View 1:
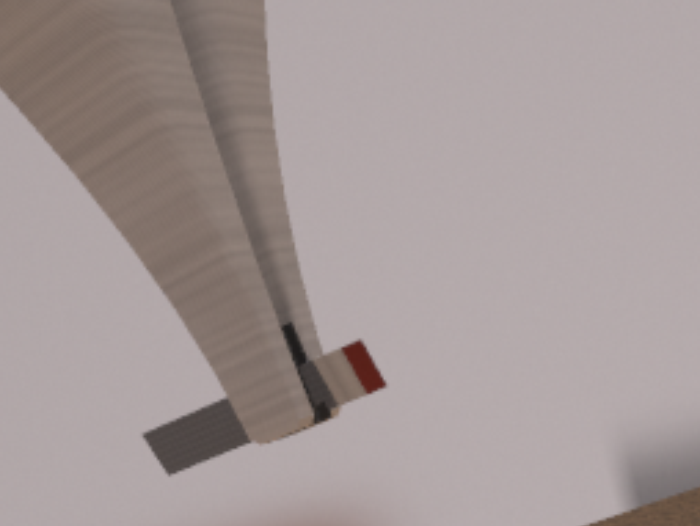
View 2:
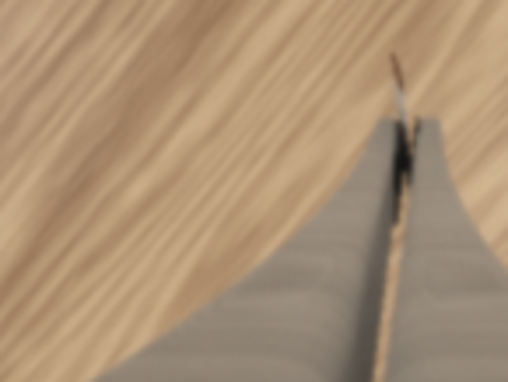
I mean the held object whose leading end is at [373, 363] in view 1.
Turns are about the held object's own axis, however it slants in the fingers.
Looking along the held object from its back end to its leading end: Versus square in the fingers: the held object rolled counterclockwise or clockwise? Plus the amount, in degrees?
Clockwise, 13 degrees
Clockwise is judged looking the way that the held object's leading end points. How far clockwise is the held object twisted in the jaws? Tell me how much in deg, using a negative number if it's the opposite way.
13
